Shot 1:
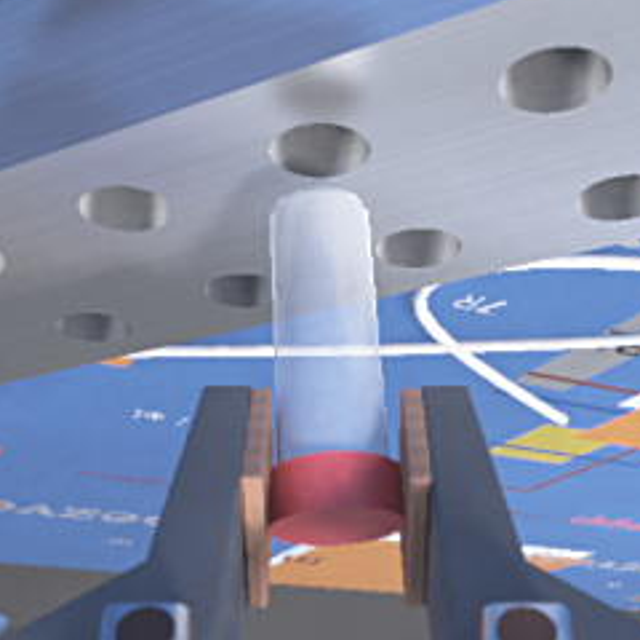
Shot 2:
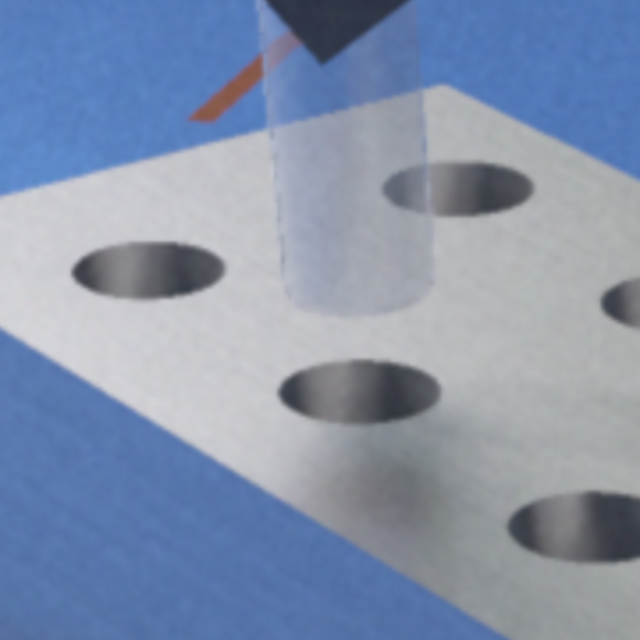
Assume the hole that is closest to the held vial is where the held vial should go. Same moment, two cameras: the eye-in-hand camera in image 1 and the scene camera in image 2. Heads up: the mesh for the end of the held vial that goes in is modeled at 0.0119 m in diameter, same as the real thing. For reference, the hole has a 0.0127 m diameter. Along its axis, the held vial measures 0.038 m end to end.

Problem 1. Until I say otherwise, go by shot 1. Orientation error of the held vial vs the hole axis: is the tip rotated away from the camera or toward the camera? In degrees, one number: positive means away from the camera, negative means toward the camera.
2.9
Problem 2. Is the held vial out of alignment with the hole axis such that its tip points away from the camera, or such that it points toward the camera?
away
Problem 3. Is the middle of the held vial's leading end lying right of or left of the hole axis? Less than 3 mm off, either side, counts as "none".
none
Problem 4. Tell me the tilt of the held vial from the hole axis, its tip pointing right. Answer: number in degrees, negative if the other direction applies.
-2.7
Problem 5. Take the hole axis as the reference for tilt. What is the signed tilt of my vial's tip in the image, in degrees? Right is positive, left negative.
-2.7°
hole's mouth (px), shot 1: [320, 151]
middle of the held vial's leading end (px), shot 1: [318, 210]
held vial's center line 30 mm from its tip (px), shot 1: [332, 448]
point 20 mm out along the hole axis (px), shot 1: [321, 297]
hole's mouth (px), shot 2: [359, 391]
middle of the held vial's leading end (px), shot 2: [360, 293]
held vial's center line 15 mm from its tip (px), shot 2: [345, 109]
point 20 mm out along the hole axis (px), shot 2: [354, 152]
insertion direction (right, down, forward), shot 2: [0.07, 0.94, 0.32]
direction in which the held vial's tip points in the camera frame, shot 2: [0.12, 0.95, 0.27]
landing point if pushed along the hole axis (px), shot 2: [362, 393]
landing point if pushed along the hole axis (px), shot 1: [318, 152]
